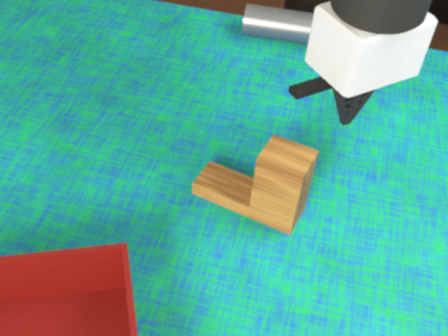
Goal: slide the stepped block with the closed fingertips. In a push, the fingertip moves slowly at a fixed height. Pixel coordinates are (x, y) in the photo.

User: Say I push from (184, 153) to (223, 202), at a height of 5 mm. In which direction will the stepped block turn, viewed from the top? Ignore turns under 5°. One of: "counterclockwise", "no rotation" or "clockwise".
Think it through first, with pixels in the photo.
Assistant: In the photo, it goes mostly down.
The center of mass is at (270, 186). Projected to the push's height, it's at (266, 204).
The push's line passes left of the center of mass.
Pushing down, left of the center of mass, turns it counterclockwise.
Answer: counterclockwise
